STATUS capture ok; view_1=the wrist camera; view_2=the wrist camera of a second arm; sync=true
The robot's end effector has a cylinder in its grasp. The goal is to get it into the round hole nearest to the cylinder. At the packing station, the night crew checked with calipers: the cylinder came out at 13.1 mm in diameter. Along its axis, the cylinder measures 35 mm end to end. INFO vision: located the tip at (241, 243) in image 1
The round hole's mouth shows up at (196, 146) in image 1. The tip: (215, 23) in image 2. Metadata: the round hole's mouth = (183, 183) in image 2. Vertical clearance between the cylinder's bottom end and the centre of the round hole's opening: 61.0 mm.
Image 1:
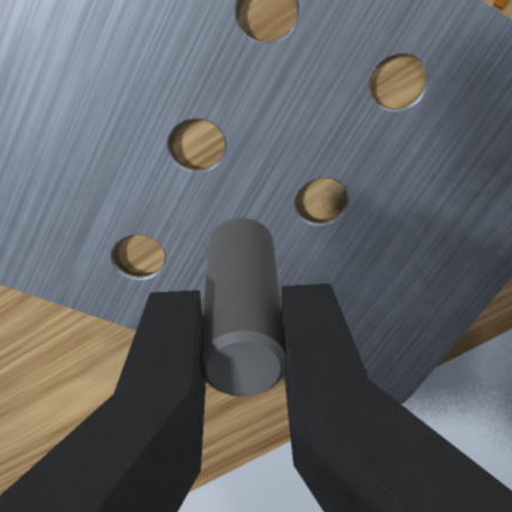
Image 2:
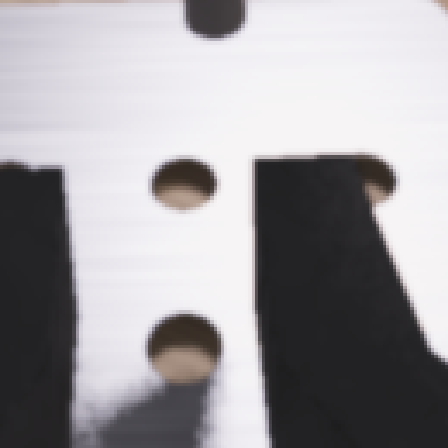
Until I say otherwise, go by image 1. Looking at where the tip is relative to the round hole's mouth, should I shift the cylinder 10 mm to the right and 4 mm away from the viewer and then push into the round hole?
Not yet. That move goes the wrong way. Swing the cylinder's rear end 2.5 deg to the right, pivoting on its tip. Move the cylinder 10 mm to the left and 4 mm away from the viewer. Then push it straight in.
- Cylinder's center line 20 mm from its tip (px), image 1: (242, 305)
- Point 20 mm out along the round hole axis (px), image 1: (195, 175)
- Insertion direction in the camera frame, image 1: [-0.09, -0.46, 0.88]
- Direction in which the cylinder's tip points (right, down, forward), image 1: [-0.05, -0.46, 0.89]
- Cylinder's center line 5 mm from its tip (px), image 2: (214, 4)
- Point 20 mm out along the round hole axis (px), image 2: (181, 129)
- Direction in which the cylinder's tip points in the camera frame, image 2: [0.04, 0.77, 0.64]
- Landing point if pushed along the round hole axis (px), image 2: (219, 204)
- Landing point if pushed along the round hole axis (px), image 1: (229, 131)
